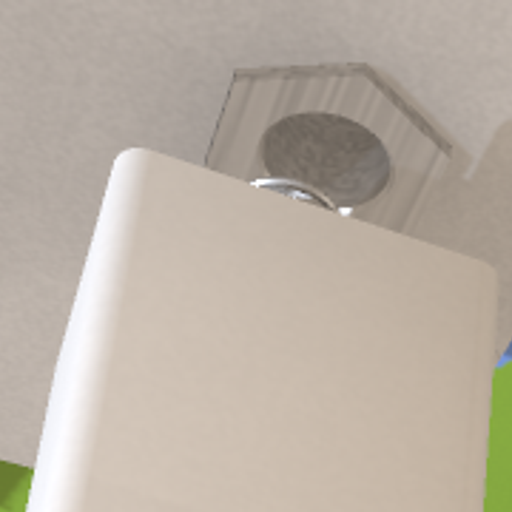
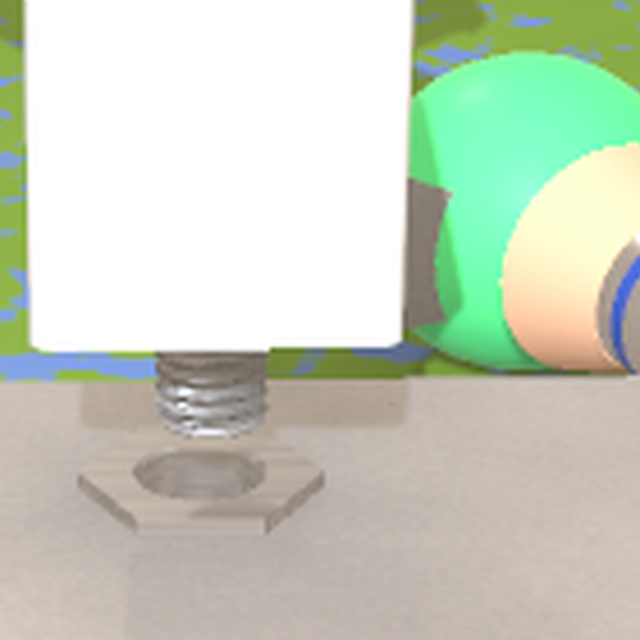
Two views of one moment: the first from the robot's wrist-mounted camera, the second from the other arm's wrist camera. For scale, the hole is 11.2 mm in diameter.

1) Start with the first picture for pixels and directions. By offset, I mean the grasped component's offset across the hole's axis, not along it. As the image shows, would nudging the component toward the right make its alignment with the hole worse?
No

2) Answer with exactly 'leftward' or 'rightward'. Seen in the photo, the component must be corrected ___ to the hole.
rightward
